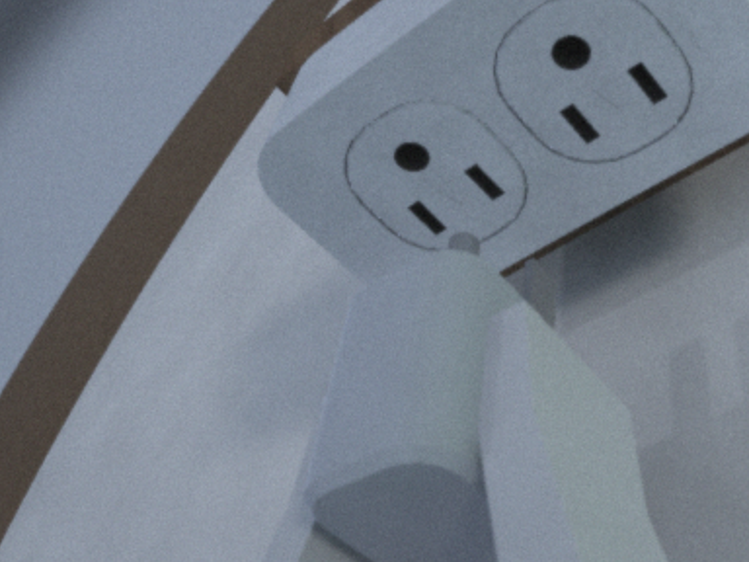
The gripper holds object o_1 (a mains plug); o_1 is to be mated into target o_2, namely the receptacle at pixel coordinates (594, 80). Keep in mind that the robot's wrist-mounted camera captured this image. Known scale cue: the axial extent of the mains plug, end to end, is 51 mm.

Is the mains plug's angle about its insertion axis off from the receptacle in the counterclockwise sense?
No.
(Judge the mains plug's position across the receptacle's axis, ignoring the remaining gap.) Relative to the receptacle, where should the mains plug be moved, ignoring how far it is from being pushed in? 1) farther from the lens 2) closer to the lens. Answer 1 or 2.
2
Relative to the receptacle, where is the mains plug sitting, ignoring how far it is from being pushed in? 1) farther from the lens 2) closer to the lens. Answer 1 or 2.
1
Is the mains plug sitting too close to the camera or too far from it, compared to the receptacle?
Too far
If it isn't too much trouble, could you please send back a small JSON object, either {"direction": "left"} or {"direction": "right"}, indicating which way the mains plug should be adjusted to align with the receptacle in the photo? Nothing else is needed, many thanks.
{"direction": "right"}
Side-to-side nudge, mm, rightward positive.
14.3 mm
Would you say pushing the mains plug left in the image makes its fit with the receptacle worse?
Yes
